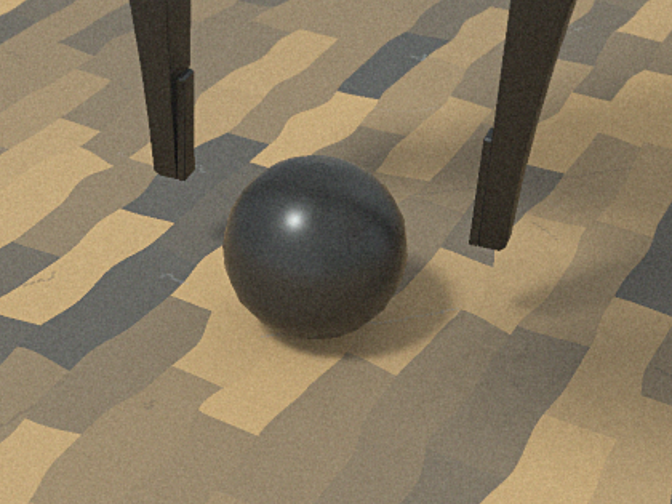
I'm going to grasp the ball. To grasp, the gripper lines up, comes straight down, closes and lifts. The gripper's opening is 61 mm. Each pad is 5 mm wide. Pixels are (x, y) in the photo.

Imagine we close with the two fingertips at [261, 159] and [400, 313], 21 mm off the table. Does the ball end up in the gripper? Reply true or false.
true
